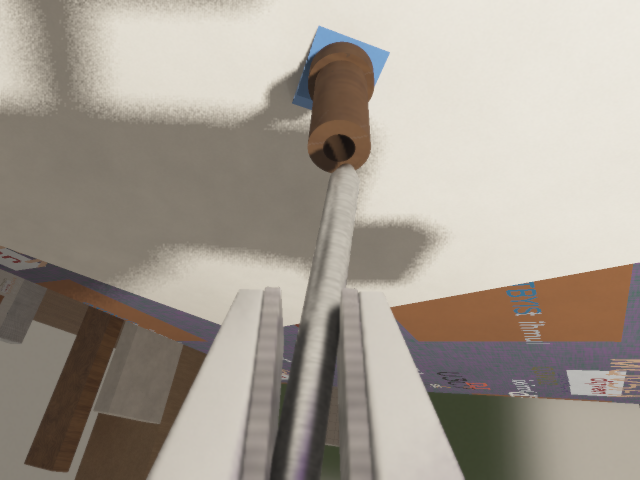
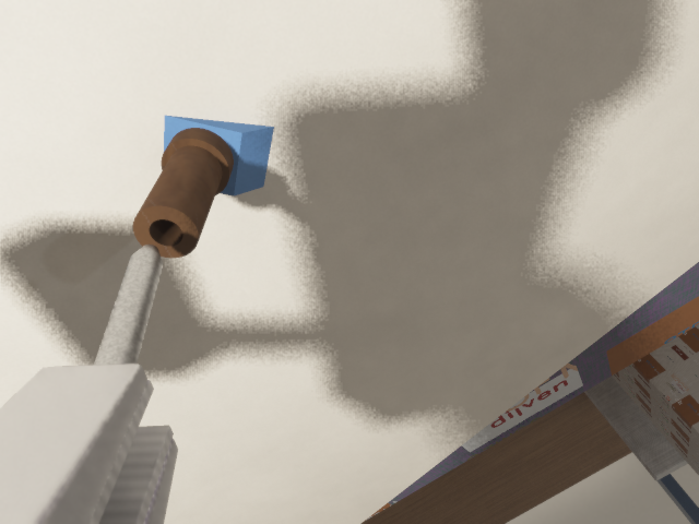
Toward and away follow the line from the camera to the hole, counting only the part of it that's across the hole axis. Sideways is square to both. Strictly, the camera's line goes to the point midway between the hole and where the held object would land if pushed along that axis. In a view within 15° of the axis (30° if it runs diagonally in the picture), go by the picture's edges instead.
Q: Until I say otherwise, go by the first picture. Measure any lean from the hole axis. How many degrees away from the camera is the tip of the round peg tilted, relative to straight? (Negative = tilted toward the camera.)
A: -3°
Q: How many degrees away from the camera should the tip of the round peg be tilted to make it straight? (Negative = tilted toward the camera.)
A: 3°
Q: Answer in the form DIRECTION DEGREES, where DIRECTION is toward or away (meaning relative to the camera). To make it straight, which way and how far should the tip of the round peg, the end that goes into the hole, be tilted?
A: away 3
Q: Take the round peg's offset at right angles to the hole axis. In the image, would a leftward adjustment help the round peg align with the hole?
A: Yes
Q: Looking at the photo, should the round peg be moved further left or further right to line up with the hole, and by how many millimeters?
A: Further left, 1.7 mm
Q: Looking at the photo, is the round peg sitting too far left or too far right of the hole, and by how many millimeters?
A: Too far right, 1.7 mm
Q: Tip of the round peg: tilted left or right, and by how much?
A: Right by 6°
